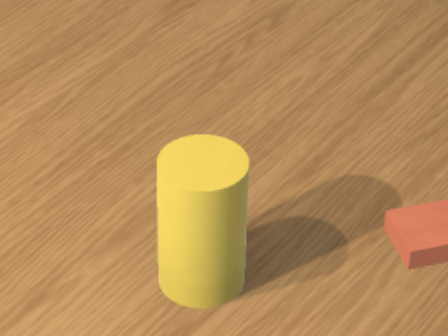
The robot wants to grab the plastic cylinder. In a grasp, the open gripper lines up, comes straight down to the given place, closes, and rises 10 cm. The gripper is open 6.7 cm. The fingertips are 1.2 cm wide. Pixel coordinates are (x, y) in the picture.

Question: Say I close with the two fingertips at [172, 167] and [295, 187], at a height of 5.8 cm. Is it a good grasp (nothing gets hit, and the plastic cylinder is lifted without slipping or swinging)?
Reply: No
